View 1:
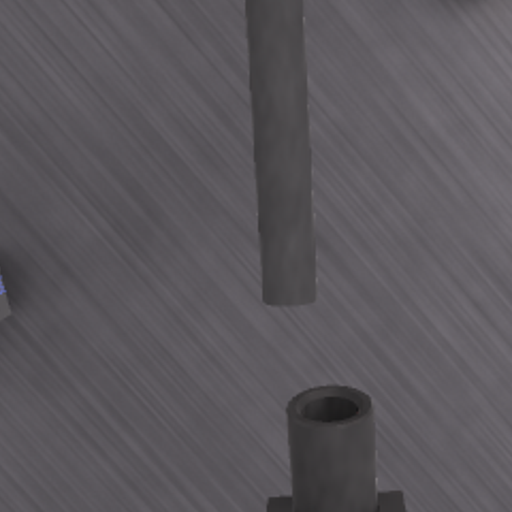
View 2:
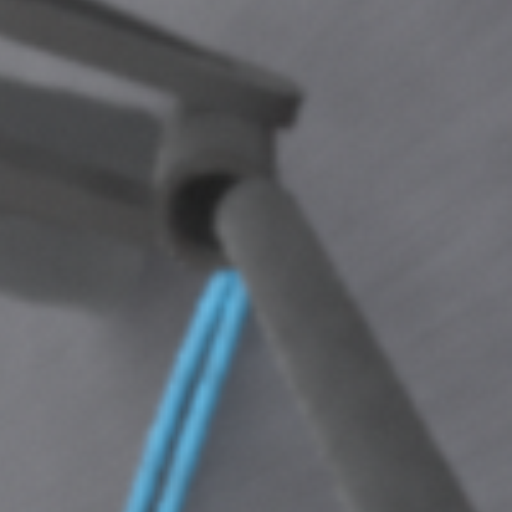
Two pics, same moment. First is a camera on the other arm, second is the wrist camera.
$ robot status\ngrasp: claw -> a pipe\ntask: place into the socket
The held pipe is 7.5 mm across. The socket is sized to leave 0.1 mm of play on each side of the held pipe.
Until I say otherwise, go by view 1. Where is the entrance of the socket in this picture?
x=329, y=404
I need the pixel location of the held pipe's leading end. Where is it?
x=290, y=299
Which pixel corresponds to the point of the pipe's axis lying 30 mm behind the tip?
x=278, y=73
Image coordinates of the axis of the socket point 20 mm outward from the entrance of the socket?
x=322, y=269
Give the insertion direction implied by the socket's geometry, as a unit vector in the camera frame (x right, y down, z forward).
[0.06, 0.93, 0.37]
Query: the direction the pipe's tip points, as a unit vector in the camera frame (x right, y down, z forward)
[0.05, 0.98, 0.21]
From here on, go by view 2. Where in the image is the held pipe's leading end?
x=258, y=218
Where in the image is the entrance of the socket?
x=215, y=212
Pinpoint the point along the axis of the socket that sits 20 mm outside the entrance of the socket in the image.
x=211, y=271
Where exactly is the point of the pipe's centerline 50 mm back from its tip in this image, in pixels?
x=375, y=443
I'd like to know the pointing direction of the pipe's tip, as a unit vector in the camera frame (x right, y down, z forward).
[-0.21, -0.21, 0.95]
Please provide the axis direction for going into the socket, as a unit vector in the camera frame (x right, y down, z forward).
[-0.05, -0.15, 0.99]
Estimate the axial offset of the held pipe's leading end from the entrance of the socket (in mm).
14.8 mm
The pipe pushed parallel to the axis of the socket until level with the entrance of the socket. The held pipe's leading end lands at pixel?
x=258, y=178
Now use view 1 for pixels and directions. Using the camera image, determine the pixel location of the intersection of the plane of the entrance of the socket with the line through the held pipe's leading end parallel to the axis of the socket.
x=297, y=397
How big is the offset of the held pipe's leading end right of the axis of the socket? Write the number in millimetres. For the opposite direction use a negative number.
-4.5
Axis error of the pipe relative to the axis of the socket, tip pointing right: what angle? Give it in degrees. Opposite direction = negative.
-1
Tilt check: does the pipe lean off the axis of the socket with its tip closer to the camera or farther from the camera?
closer
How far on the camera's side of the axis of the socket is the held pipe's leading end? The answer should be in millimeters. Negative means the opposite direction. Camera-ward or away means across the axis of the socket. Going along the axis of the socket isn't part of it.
-2.8
